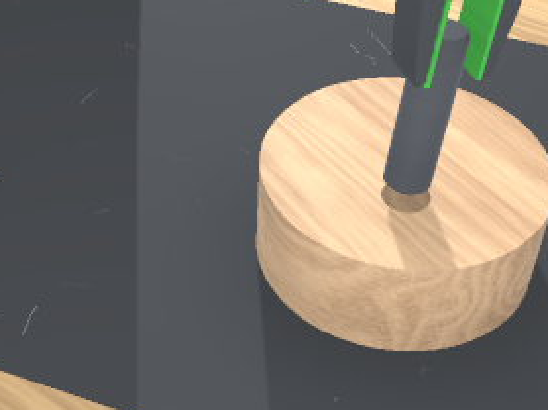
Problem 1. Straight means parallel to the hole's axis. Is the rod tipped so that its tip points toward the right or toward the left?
Its tip points toward the left.

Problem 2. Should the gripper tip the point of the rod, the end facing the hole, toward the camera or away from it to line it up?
Away from it
